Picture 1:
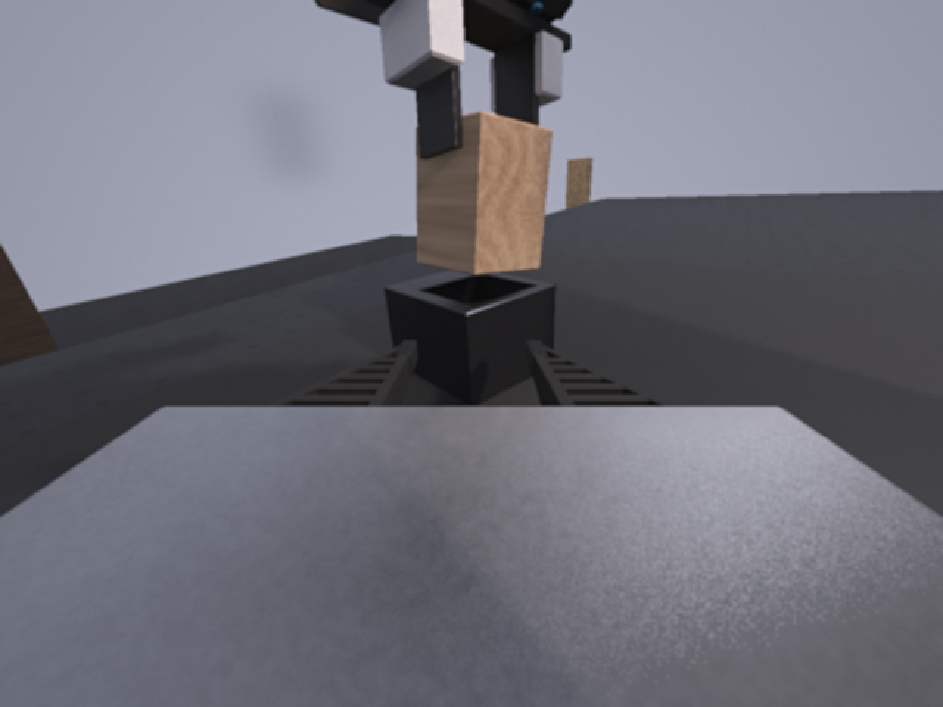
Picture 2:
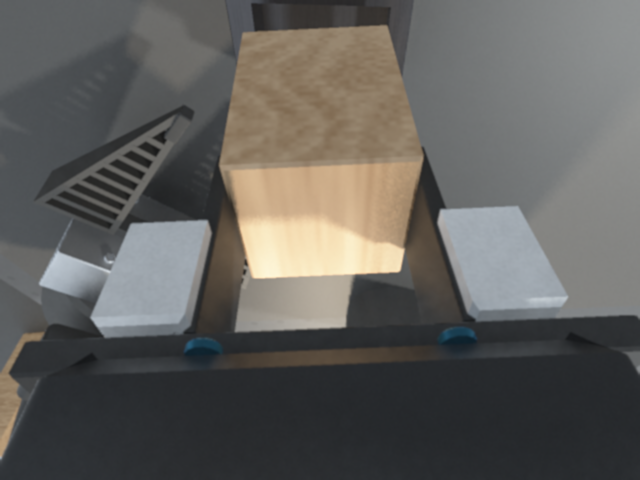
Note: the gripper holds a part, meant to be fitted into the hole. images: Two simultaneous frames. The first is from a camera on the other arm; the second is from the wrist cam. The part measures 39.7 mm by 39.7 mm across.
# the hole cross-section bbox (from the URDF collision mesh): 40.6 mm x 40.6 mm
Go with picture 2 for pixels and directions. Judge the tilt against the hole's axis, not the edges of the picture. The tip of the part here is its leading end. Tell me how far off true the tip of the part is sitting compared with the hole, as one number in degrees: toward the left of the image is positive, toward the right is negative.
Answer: 7°

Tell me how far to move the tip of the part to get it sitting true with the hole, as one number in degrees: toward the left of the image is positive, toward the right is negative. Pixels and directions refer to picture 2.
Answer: -7°

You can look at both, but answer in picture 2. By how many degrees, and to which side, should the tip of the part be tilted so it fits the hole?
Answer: 7° to the right

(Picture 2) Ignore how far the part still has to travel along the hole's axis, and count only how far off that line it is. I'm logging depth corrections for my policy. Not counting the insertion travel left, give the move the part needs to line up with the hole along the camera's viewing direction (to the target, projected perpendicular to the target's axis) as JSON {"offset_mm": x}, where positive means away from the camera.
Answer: {"offset_mm": -1.3}
